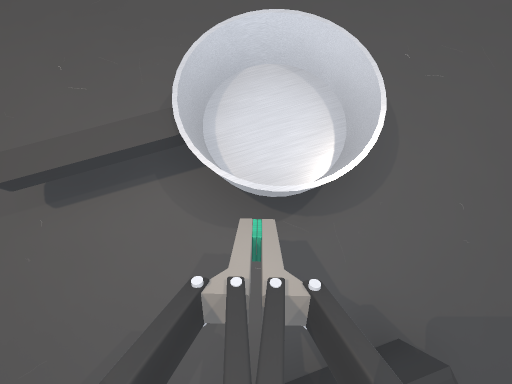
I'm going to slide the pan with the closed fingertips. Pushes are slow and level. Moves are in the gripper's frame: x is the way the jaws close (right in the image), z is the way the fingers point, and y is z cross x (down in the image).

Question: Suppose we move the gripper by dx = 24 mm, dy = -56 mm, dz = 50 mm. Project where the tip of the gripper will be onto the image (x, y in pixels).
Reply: (295, 120)

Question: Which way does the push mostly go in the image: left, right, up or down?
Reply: up

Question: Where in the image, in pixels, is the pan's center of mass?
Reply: (264, 117)

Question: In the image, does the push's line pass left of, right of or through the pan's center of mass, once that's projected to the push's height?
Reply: Right of it

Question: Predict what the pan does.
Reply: It slides, and turns counterclockwise by about 15° (seen from above).

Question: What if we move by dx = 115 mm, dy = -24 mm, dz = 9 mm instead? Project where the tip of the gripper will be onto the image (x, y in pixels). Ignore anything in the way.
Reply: (458, 191)

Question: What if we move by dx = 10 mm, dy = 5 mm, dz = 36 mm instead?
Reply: (271, 208)
